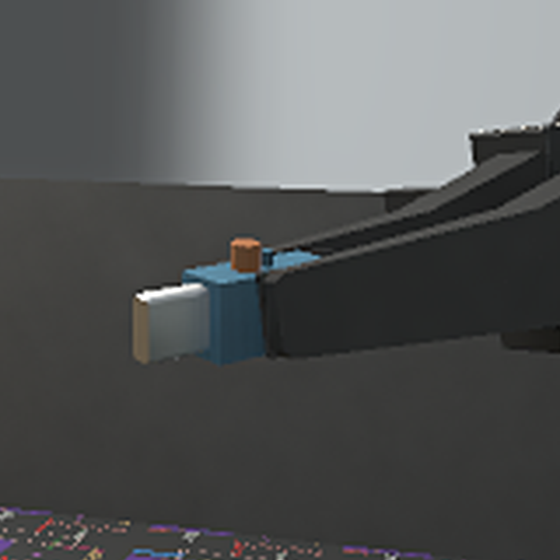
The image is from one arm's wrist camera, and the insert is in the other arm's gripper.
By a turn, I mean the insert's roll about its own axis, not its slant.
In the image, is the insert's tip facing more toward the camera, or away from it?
toward
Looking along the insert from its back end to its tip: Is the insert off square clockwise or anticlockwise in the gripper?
anticlockwise
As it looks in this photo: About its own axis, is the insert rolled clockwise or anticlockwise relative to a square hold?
clockwise
